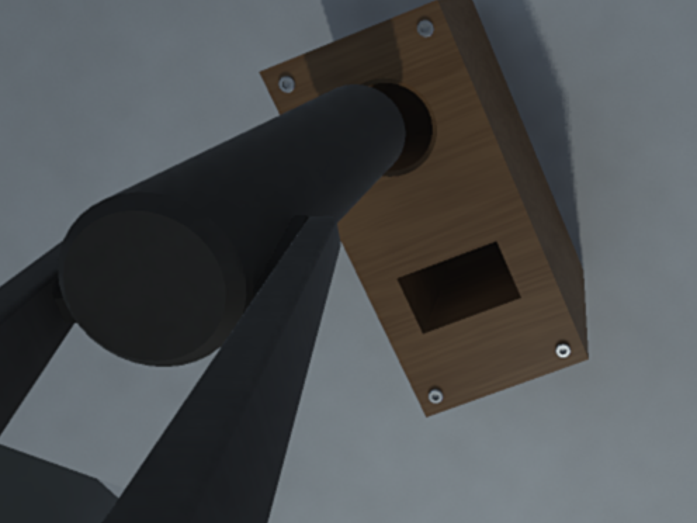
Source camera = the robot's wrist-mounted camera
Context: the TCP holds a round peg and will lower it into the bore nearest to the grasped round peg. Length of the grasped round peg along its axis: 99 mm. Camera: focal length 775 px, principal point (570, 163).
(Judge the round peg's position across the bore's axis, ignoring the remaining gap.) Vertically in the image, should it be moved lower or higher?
Lower
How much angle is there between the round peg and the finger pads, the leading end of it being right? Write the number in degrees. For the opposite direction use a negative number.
0.3
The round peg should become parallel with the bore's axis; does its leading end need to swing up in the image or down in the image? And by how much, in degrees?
0.1 degrees down
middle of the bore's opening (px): (386, 128)
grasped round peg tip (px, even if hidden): (359, 130)
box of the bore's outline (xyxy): [341, 83, 431, 172]
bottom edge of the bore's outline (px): (389, 172)
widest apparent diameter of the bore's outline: 92 px
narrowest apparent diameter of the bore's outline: 86 px
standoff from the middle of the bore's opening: 10 mm
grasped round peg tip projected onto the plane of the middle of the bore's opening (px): (369, 122)
